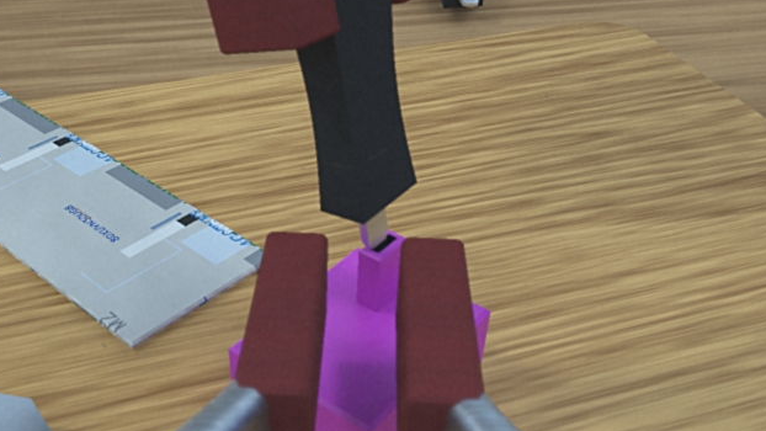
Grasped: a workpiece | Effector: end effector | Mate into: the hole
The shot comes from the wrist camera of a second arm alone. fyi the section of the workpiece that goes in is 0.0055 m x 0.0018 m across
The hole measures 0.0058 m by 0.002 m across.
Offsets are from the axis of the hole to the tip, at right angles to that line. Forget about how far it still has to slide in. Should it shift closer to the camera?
No
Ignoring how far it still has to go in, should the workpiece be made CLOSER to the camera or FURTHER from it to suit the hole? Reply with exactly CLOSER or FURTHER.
FURTHER
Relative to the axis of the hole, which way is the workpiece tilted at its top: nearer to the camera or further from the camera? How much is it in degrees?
3° further
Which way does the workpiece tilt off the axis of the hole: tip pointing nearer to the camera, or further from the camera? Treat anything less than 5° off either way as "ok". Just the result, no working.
ok
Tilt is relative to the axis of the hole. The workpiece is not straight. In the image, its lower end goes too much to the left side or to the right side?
right
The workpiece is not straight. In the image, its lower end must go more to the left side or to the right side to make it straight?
left
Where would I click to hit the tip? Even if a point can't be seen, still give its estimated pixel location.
x=376, y=242
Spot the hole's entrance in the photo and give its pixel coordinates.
x=383, y=243
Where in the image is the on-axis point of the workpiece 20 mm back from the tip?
x=360, y=138
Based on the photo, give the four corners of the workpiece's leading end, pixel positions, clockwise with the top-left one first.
x=366, y=247, x=380, y=236, x=386, y=238, x=371, y=249
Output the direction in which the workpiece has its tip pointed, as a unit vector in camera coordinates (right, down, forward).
[0.17, 0.78, 0.60]
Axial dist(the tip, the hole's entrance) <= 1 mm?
yes
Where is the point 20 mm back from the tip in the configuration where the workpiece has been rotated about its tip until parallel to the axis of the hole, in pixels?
x=382, y=141
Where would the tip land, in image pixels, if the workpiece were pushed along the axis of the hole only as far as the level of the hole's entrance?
x=376, y=245
